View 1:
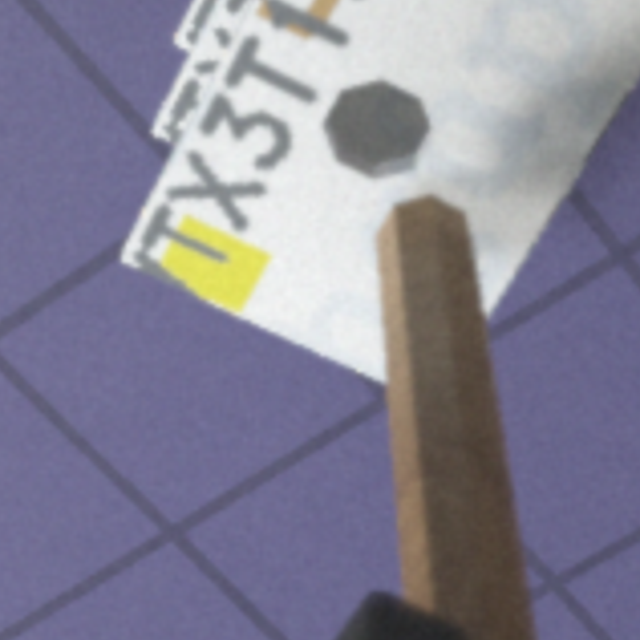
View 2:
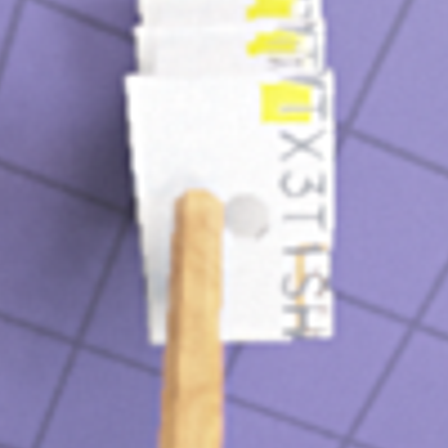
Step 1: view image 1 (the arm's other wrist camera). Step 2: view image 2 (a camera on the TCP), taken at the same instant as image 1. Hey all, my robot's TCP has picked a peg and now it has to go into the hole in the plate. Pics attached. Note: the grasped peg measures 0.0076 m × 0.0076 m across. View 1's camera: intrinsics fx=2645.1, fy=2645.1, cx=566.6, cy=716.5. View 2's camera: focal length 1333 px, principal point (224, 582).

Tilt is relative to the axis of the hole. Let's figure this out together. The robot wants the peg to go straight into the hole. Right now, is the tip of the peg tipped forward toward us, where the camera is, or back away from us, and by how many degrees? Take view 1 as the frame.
Back away from us, 8 degrees.

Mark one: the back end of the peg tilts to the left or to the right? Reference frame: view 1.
right

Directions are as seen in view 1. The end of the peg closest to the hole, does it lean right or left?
It leans left.

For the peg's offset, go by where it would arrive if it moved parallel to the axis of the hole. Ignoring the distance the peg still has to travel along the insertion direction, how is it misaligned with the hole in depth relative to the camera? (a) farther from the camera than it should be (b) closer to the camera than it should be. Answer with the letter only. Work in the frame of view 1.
a

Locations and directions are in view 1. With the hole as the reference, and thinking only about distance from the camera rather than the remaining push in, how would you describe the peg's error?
Further from the camera than the target

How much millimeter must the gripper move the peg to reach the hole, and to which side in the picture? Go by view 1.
4.6 mm to the left
